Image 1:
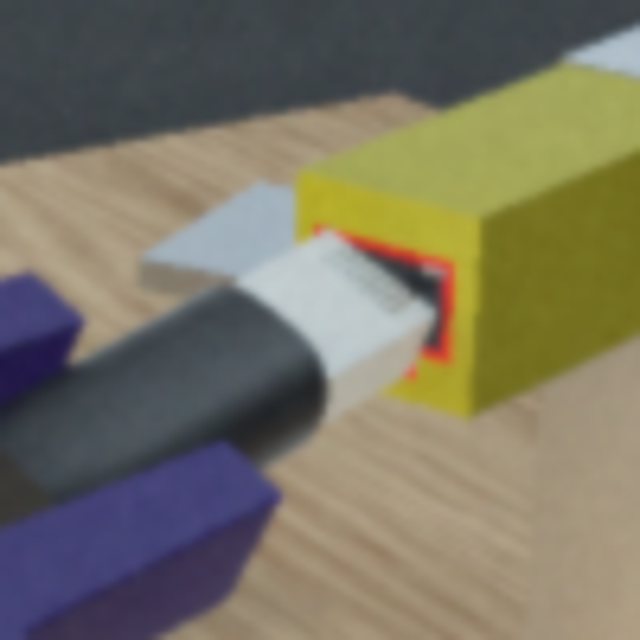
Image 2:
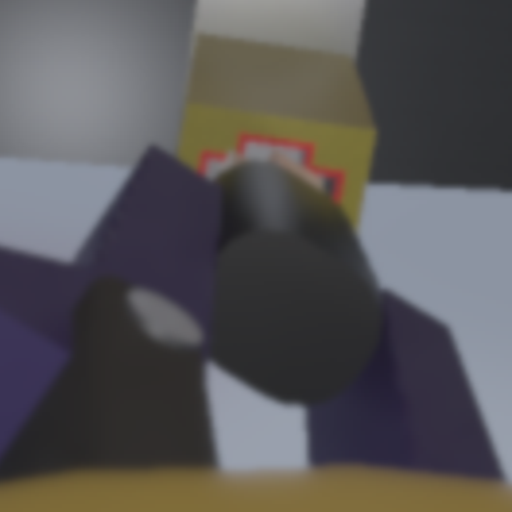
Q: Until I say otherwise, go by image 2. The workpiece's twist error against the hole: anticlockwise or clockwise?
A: The twist error is clockwise.
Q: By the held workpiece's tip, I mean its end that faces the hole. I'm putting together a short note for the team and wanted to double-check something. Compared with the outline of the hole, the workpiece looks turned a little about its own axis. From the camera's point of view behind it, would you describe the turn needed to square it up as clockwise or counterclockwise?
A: Counterclockwise
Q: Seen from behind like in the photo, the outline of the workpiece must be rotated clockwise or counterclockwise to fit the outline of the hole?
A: counterclockwise
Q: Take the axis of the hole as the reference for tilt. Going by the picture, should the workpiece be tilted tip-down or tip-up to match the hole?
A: tip-up
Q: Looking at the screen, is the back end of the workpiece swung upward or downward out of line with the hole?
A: upward
